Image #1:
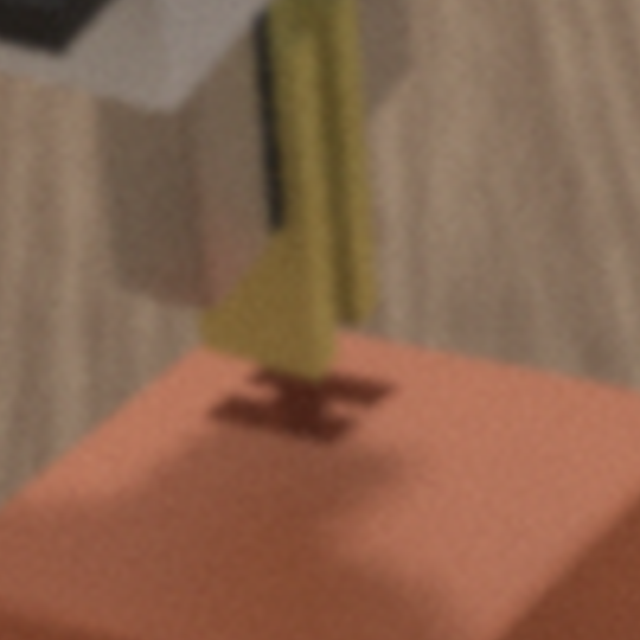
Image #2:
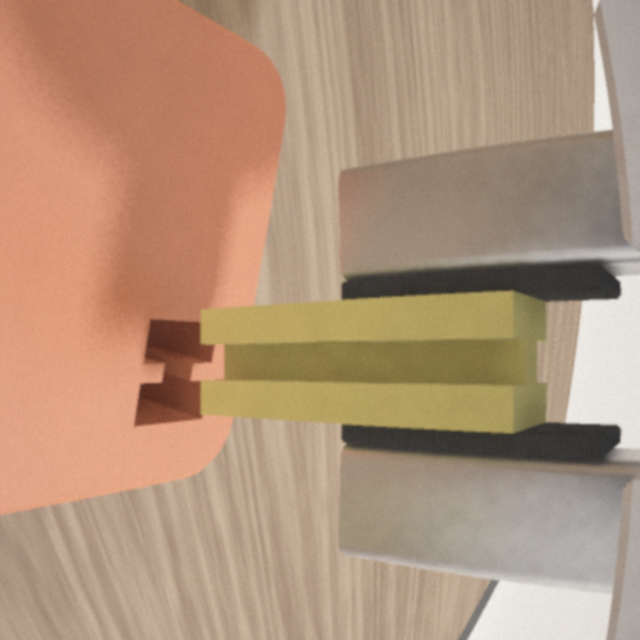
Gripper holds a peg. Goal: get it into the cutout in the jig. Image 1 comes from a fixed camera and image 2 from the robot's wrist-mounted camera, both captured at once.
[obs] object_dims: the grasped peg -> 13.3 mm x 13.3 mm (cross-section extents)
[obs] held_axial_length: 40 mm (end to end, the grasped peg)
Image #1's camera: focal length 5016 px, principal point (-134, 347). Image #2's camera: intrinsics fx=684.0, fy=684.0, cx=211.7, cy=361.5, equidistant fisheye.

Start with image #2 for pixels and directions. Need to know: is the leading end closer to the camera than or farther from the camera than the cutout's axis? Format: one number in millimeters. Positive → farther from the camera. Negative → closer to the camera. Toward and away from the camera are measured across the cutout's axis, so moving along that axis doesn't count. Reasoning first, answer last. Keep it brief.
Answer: Image #2: leading end at (234, 362), cutout at (177, 372)
Image #1: leading end at (290, 326), cutout at (300, 401)
Let g be the gap along the axis, d the offset away from image #2's camera, and s the offset downward in image #2
s ≈ -3.6 mm
In image #2 it looks 6.8 mm out along the axis: 0.77 g + 0.63 d + 0.01 s = 6.8
In image #1 it looks -0.9 mm across the axis (right is positive): -0.77 d + 0.63 s = -0.9
Solving: g = 10.3 mm, d = -1.8 mm
=> -1.8
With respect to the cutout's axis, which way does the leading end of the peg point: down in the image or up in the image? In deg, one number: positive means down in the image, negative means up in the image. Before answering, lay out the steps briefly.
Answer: Leading end at (234, 362)
30 mm back along its center line: (445, 362)
If it were straight, that would be at (445, 420)
The difference has a component of 55.0 px up in the image
At about 9.06 px/mm, that's 55.0 / 9.06 = 6.1 mm
Its back end leans asin(6.1 / 30) = 12° that way, so its leading end points down in the image
=> 12
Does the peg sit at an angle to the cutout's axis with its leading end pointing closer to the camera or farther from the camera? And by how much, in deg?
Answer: Farther, 6°
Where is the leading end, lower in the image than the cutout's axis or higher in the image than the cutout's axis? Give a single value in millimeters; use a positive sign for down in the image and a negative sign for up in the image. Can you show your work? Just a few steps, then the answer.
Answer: Leading end at (234, 362), cutout at (177, 372)
Gap along the axis ≈ 10.4 mm
Pushed straight in, it lands at (177, 345)
Its miss has a component of 25.3 px up in the image
Scale that way ≈ 6.95 px/mm
Offset = 25.3 / 6.95 = 3.6 mm
=> -3.6
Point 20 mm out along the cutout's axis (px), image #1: (295, 224)
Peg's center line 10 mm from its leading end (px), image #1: (283, 249)
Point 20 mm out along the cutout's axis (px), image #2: (293, 408)
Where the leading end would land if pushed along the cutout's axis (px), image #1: (292, 418)
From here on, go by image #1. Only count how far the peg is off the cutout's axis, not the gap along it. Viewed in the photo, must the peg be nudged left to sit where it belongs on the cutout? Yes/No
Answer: No
